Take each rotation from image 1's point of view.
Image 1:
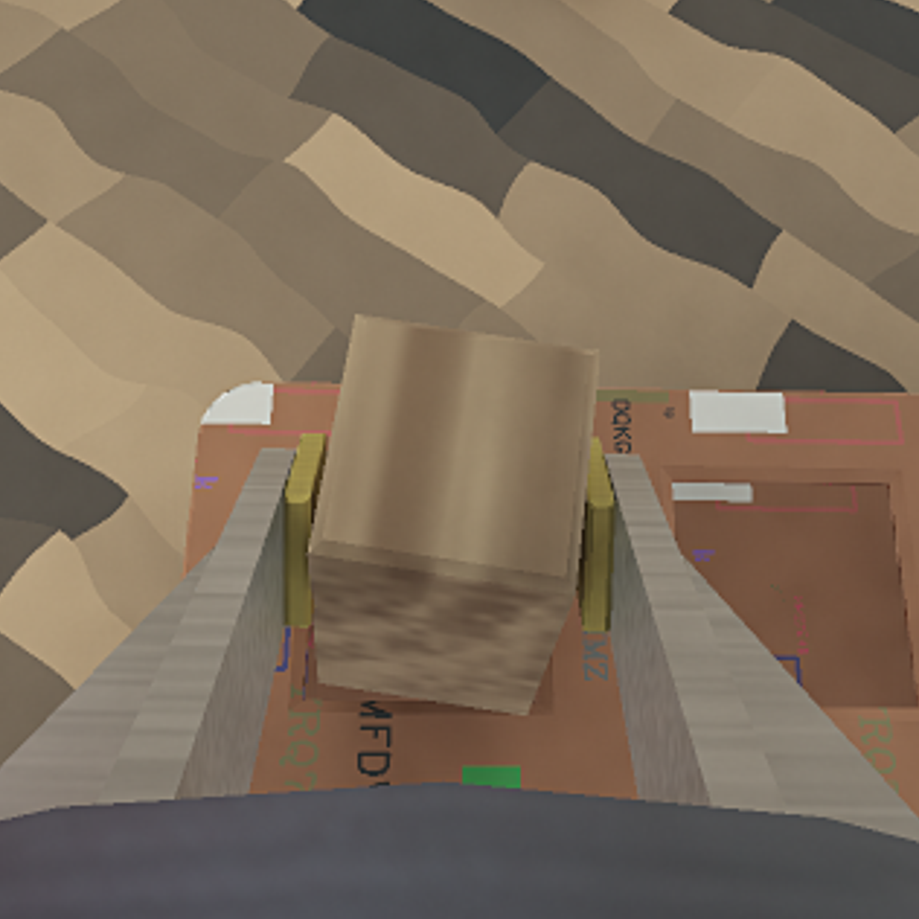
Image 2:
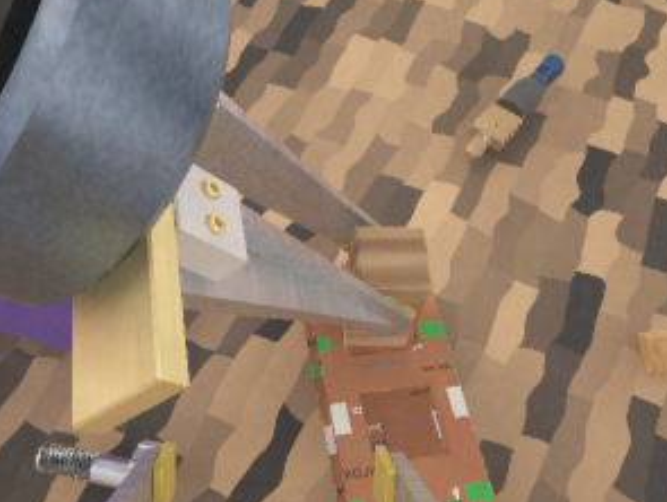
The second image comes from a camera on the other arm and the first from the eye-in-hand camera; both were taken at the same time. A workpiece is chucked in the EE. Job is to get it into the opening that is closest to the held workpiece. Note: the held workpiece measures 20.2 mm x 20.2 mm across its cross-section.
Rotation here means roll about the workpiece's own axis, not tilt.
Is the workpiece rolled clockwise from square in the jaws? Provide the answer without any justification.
Yes
